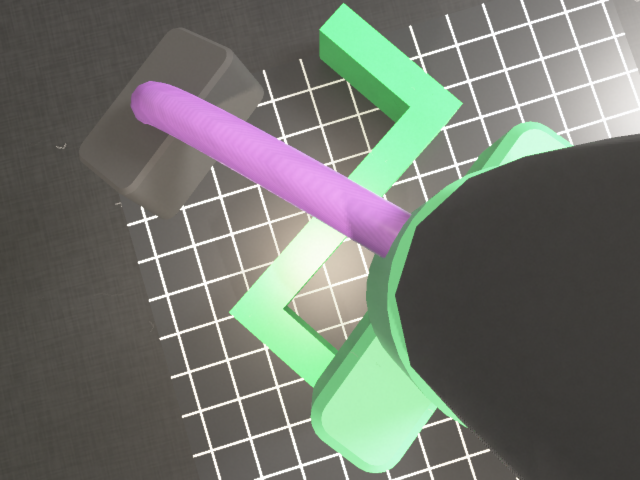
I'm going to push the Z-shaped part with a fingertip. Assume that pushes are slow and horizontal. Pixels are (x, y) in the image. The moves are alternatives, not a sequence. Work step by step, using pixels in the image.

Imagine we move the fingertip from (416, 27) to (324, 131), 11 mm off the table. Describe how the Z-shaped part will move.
Center of mass: (345, 211)
Looking along the push, its line passes 37 mm right of the center of mass.
Pushing on the right turns it counterclockwise.
Answer: It slides, and turns counterclockwise by about 15° (seen from above).

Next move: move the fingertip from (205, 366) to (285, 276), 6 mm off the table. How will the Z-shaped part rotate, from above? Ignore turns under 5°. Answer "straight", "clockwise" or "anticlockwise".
Center of mass: (345, 211)
Looking along the push, its line passes 2 mm left of the center of mass.
That leaves almost no lever to turn it.
Answer: straight
